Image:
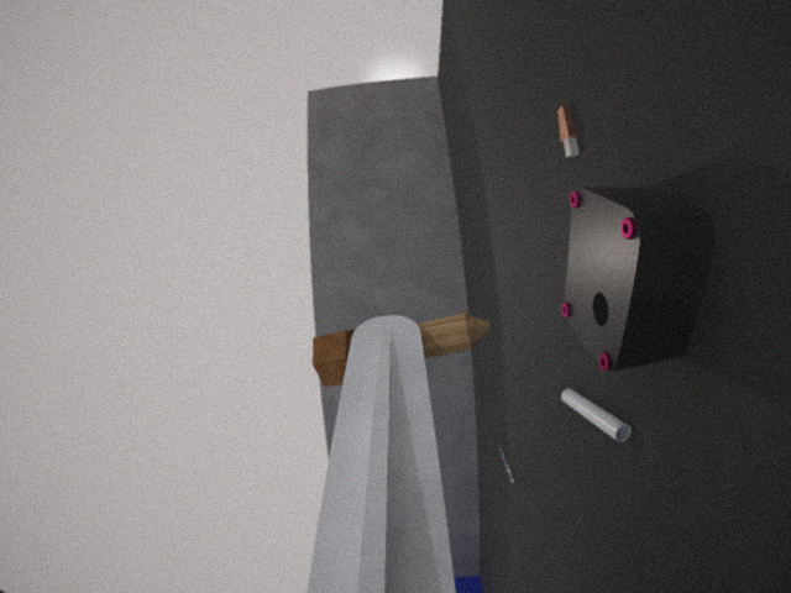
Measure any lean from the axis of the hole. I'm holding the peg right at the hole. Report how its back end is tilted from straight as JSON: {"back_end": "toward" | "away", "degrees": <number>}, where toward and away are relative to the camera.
{"back_end": "away", "degrees": 9}
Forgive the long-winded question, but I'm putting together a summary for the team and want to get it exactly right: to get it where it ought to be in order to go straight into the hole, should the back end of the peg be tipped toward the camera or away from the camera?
Toward
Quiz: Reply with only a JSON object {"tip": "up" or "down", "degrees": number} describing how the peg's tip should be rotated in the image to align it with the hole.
{"tip": "down", "degrees": 7}
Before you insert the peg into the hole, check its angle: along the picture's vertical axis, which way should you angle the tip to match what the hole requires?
Down
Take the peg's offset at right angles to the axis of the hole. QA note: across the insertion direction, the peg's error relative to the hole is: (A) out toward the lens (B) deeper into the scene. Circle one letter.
A
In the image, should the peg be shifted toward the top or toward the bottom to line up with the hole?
Toward the top
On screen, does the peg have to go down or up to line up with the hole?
Up
